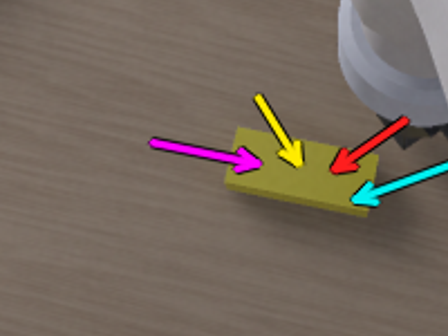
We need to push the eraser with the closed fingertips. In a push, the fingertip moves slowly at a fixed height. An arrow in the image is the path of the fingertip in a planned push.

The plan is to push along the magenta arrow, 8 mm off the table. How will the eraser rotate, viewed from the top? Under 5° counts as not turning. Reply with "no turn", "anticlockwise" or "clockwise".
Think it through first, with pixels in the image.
The push goes from (153, 142) to (256, 163).
In the image, it goes mostly right.
The center of mass is at (302, 172).
The push's line passes through the center of mass.
Pushing right, through the center of mass, slides it with almost no turn.
Answer: no turn
